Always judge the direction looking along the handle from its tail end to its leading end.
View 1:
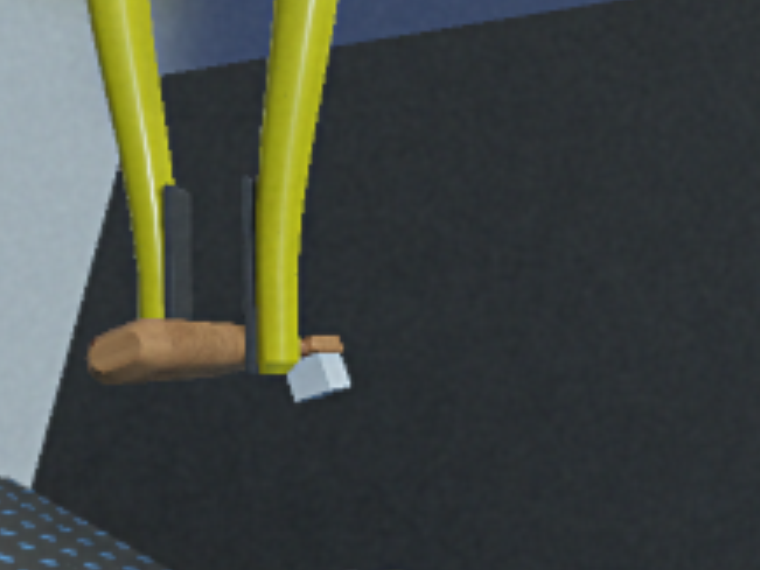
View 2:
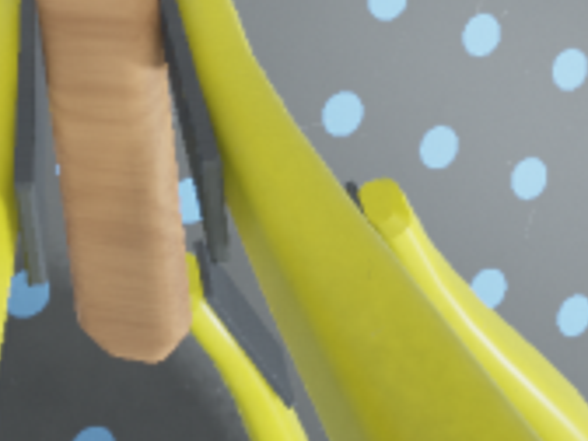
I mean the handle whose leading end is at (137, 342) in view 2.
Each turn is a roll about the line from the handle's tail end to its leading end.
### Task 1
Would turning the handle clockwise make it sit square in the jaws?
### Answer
No
